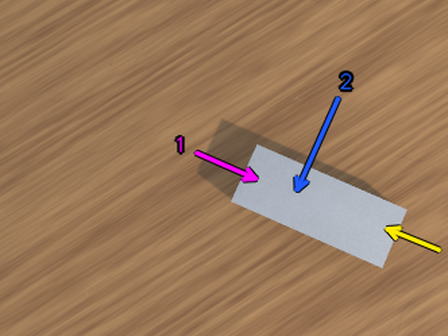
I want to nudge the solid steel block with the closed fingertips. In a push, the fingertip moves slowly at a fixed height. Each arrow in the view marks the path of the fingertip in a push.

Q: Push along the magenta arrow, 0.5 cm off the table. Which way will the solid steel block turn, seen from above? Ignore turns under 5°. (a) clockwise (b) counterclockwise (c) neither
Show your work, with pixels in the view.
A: The push goes from (196, 153) to (255, 178).
In the view, it goes mostly right.
The center of mass is at (319, 206).
The push's line passes through the center of mass.
Pushing right, through the center of mass, slides it with almost no turn.
Answer: c
